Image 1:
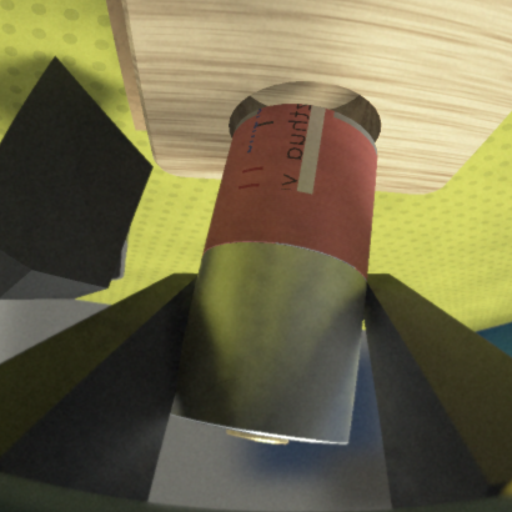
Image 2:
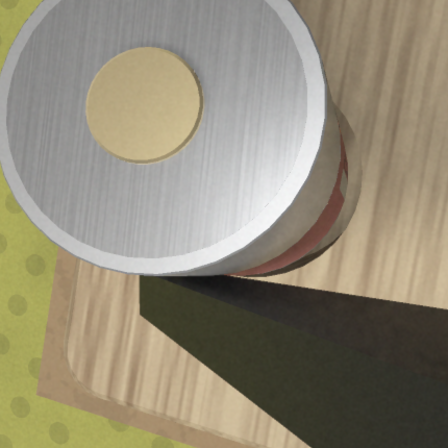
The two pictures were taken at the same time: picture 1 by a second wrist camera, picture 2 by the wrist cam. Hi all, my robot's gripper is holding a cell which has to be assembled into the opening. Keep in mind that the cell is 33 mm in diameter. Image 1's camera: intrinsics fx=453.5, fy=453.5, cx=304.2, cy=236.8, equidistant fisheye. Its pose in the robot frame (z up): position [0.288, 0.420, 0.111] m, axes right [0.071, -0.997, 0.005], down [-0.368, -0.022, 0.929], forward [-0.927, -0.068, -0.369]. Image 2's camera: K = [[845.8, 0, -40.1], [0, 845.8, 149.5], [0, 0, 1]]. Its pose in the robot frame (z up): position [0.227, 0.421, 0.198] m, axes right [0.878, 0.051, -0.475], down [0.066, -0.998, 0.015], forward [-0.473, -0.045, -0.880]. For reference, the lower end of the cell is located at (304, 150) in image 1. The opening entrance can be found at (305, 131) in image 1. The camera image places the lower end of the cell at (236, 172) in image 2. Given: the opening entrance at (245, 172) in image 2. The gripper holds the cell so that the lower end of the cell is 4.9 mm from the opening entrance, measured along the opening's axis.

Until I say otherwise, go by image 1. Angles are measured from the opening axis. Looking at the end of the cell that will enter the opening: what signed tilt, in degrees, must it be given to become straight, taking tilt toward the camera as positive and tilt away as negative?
2°
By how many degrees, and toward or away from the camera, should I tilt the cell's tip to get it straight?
2 degrees, toward the camera.
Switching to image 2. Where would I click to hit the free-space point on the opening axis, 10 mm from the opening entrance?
(234, 174)
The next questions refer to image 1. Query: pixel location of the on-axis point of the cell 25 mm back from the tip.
(287, 251)
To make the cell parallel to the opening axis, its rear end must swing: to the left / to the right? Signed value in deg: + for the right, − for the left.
+8
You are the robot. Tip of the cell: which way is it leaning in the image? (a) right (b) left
a
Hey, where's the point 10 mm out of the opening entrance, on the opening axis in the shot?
(305, 168)
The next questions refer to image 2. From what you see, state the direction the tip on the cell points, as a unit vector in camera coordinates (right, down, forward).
[0.44, 0.13, 0.89]
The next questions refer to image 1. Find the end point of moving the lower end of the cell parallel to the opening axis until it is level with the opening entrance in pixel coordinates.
(304, 132)
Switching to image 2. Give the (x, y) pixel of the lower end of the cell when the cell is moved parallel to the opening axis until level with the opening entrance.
(242, 171)
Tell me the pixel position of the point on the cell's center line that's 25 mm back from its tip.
(209, 153)
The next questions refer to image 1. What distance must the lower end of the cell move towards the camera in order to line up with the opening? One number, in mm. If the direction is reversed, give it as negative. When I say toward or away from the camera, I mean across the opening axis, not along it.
+1
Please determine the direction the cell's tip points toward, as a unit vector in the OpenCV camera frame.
[0.14, -0.91, 0.40]
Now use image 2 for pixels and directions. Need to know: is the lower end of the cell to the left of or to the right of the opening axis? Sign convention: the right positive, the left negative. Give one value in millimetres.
-1
